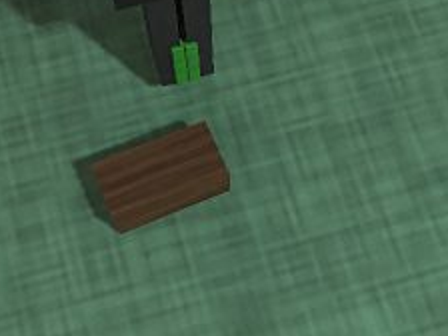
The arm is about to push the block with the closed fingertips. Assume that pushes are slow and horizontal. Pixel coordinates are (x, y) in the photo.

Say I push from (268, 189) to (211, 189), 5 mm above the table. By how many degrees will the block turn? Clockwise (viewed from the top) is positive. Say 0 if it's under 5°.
0
